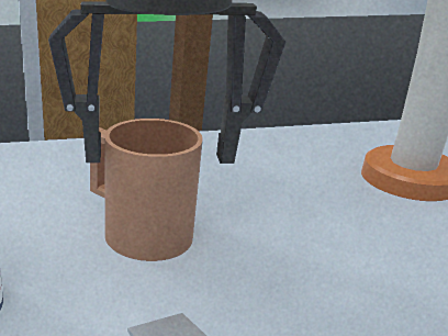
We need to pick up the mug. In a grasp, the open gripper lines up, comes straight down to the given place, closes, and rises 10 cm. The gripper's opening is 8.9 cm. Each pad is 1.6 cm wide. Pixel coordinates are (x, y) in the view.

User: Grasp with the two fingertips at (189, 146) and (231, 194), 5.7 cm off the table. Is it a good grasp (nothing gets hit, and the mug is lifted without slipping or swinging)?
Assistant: No
